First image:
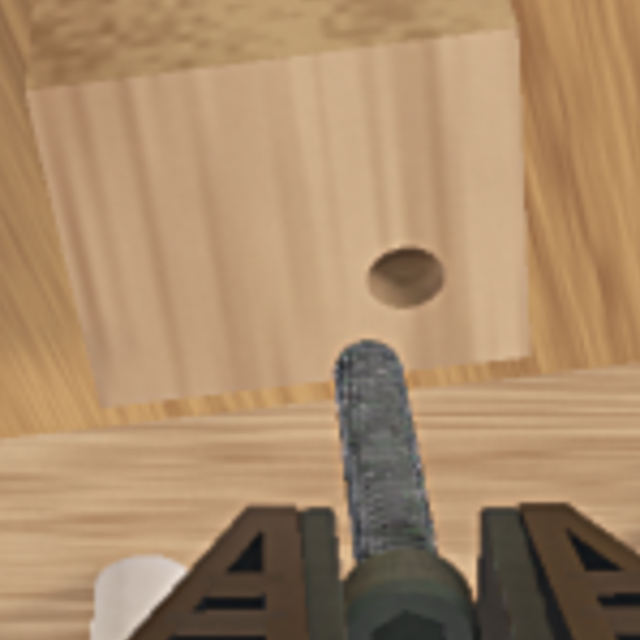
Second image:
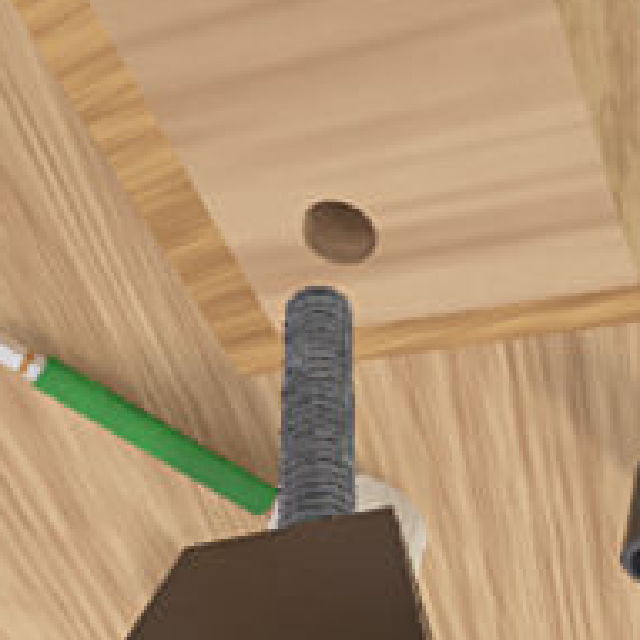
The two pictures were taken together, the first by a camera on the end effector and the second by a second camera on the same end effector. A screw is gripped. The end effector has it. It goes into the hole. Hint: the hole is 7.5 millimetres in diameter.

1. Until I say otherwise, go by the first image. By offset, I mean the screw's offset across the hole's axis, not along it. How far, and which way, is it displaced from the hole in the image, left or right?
5 mm left
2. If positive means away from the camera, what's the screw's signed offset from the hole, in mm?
-5 mm
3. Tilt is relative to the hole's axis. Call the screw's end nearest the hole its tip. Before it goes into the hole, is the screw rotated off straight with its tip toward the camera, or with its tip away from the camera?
It's rotated with its tip away from the camera.
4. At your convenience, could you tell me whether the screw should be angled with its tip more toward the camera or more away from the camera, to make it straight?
Toward
